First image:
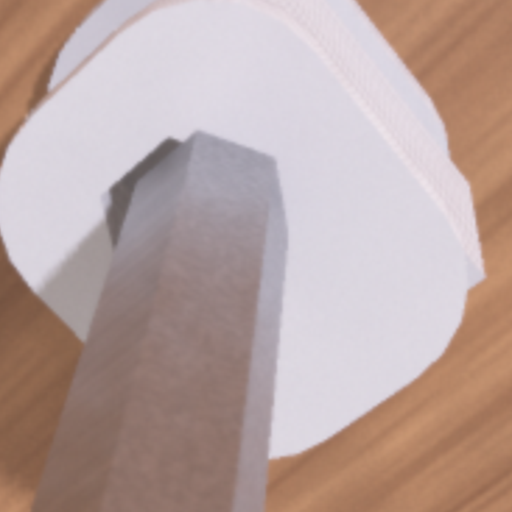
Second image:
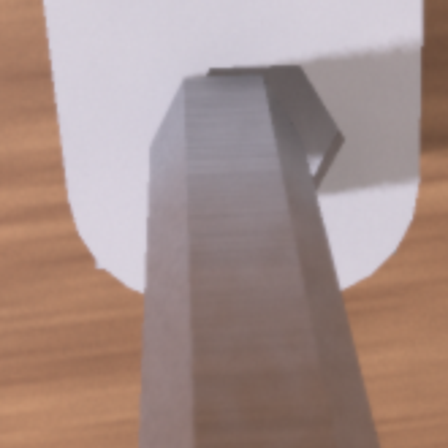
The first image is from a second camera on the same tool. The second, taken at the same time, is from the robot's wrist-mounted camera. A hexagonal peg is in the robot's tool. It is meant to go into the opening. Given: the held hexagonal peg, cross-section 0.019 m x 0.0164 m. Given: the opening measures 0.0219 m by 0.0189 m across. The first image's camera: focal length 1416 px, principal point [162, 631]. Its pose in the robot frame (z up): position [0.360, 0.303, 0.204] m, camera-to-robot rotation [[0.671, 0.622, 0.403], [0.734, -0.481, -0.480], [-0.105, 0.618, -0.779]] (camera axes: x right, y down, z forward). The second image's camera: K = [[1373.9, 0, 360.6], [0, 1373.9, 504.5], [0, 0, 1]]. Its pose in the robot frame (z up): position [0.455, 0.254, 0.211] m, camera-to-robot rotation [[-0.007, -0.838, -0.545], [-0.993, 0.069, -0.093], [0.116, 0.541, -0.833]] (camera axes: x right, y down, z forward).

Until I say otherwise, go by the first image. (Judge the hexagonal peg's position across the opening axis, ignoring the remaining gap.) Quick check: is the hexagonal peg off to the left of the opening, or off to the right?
It's off to the right.

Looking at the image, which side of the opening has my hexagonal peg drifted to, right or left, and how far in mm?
Right, 2.6 mm

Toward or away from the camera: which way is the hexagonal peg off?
Toward the camera
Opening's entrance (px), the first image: [187, 226]
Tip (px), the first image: [213, 208]
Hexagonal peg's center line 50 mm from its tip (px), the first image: [170, 419]
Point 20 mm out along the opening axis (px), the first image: [170, 298]
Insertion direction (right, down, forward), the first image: [0.11, -0.62, 0.78]
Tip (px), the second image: [226, 142]
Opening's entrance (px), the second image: [258, 143]
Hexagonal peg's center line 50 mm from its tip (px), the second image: [245, 313]
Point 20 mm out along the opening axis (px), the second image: [267, 200]
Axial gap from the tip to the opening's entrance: 0.2 mm
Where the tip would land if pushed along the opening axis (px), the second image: [226, 142]
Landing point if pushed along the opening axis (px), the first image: [213, 208]

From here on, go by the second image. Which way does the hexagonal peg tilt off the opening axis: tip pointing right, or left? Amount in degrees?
0.0 degrees

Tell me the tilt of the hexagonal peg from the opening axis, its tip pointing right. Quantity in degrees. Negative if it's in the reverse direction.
0.0

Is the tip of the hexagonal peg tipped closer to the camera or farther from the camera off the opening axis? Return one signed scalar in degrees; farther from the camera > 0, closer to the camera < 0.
0.0

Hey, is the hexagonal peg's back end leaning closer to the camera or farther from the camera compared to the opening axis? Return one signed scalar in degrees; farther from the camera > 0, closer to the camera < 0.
0.0
